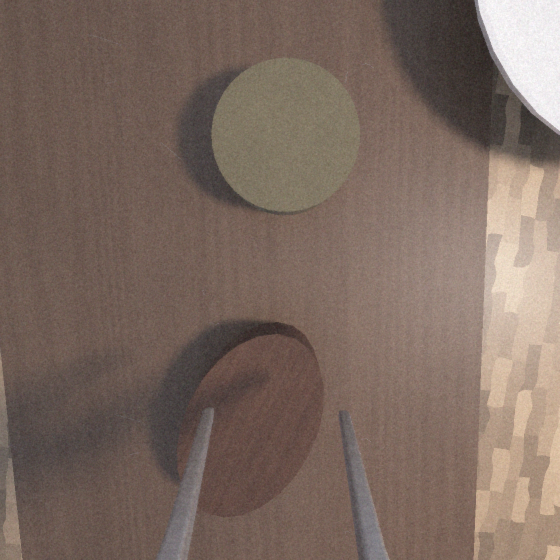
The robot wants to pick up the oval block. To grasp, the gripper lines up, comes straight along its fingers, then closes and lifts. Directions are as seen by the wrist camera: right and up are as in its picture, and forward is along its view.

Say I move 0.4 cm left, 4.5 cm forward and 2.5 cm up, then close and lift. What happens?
It slips out as the fingers close.

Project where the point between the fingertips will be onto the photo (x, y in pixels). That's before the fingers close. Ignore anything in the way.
(268, 332)

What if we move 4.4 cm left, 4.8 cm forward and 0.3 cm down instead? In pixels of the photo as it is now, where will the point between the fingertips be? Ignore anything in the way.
(191, 386)

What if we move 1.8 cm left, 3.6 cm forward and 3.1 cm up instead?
(239, 323)
